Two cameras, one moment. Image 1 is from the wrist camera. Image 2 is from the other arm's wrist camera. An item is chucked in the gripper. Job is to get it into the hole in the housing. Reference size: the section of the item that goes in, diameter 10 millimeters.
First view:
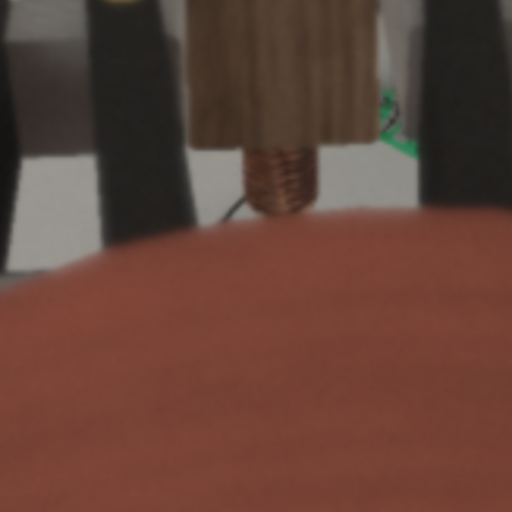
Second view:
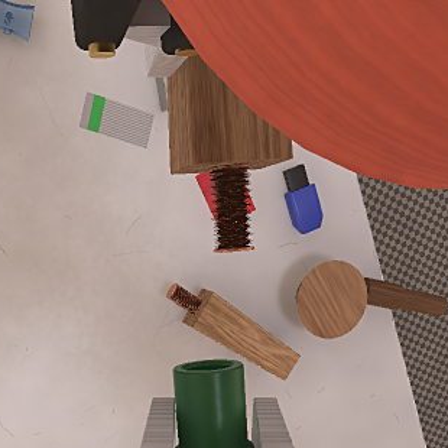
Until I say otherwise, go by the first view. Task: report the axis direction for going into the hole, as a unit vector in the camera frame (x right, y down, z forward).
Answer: [0.03, 0.83, 0.55]
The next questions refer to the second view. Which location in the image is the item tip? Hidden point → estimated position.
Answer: [233, 251]
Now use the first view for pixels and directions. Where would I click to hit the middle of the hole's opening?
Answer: [221, 341]
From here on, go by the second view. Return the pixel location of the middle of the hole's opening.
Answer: [207, 365]
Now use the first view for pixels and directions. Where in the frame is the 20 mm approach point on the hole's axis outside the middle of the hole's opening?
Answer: [216, 237]
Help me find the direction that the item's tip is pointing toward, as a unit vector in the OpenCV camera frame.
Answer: [0.03, 0.83, 0.55]
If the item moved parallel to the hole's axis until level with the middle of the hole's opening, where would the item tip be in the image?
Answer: [283, 330]
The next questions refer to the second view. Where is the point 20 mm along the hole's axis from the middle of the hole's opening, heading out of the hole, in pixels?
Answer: [201, 279]
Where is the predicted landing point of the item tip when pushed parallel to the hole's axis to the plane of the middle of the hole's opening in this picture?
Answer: [240, 360]
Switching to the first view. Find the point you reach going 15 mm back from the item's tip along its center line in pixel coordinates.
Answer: [279, 106]
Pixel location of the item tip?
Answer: [280, 195]
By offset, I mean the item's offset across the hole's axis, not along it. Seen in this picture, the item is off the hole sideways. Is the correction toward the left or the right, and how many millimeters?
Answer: Toward the left, 8.5 mm
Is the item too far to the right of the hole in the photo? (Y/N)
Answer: Y
